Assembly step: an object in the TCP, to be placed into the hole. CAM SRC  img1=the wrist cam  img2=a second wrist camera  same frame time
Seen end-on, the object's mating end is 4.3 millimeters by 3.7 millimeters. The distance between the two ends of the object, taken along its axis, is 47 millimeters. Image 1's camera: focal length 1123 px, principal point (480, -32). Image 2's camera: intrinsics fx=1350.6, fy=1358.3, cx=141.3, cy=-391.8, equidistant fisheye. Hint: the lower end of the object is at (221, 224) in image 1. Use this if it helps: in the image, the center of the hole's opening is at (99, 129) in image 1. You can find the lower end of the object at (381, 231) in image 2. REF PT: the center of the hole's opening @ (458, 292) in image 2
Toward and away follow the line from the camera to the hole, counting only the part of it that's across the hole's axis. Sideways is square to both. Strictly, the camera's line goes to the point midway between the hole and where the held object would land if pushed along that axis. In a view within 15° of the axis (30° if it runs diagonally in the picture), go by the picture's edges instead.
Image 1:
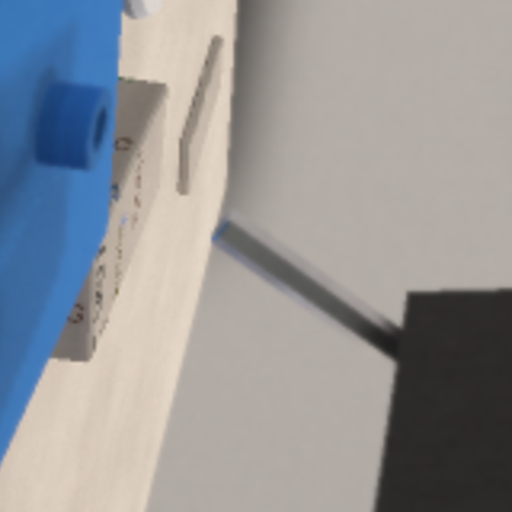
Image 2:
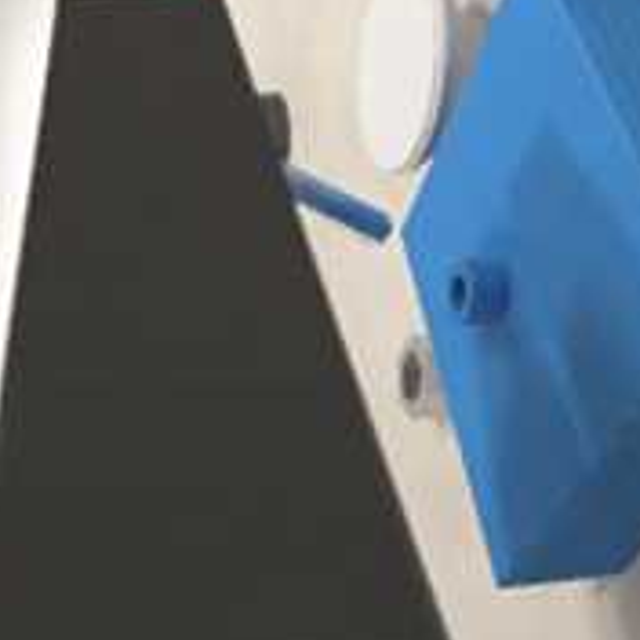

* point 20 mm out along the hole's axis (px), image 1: (291, 156)
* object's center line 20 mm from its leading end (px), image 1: (362, 324)
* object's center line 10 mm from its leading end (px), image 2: (324, 203)
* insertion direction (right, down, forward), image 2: [0.98, 0.14, 0.13]
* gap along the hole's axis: 1.34 cm
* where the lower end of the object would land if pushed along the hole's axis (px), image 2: (484, 231)
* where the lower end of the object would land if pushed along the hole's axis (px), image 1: (97, 208)
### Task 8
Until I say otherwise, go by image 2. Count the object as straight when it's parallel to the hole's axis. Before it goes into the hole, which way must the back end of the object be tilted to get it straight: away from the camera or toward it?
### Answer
The back end must be tilted 26.7° away from the camera.
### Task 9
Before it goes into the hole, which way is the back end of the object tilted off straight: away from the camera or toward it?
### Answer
The back end is tilted 26.7° toward the camera.
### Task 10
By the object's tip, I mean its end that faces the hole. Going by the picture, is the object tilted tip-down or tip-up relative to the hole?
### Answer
tip-down
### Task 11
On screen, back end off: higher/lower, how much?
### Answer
Higher, 17.1°
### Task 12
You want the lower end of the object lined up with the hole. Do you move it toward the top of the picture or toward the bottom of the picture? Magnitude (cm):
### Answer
down, 0.76 cm
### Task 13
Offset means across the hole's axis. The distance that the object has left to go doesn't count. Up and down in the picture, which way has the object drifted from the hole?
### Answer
Up
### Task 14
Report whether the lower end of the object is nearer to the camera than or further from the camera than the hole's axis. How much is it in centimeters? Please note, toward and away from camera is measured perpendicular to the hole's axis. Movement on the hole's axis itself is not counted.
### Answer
nearer, 0.75 cm
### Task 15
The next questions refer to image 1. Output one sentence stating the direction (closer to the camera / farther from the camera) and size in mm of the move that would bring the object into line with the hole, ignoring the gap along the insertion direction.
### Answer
Move it 6.9 mm closer to the camera.
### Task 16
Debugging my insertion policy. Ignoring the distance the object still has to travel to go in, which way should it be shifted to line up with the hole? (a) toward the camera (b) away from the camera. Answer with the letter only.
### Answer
a
